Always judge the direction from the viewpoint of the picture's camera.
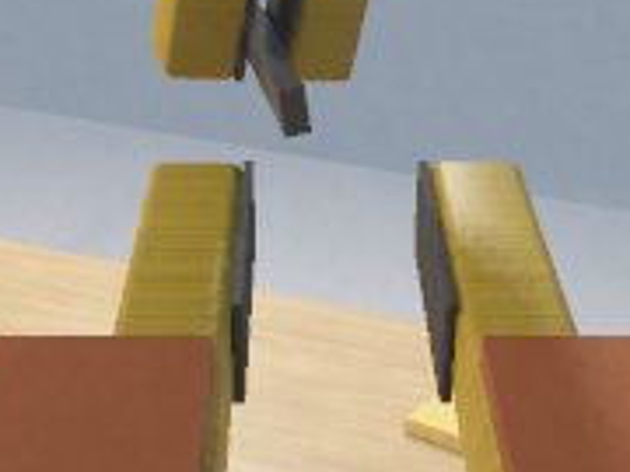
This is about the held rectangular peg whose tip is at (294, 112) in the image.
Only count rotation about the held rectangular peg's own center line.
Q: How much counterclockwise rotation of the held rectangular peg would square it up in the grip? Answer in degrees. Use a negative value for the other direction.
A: -18
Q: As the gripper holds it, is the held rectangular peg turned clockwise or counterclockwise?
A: Counterclockwise
